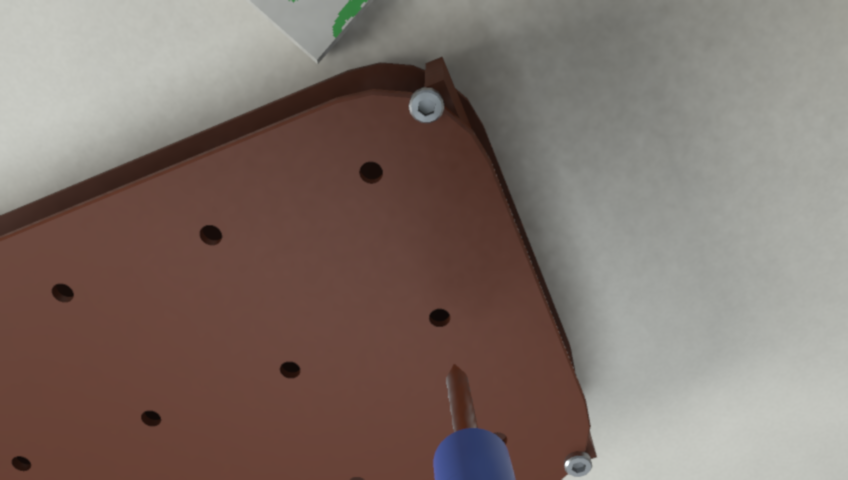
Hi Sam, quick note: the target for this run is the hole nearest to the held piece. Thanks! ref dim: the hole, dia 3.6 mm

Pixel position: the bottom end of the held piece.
(454, 365)
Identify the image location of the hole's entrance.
(439, 317)
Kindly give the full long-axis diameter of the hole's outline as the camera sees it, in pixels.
22
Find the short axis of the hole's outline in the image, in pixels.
19
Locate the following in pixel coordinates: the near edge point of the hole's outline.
(439, 308)
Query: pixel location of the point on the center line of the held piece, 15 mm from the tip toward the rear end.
(463, 414)
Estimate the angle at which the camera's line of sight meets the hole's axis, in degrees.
31
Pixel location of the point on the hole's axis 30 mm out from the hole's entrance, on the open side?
(441, 439)
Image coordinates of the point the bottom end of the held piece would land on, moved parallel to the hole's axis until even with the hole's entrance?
(452, 326)
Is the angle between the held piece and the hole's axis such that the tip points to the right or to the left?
Left
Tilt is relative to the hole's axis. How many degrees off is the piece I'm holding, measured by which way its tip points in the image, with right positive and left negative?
-3°
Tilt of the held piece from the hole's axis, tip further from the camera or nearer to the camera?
Further
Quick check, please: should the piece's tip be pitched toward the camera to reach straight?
Yes
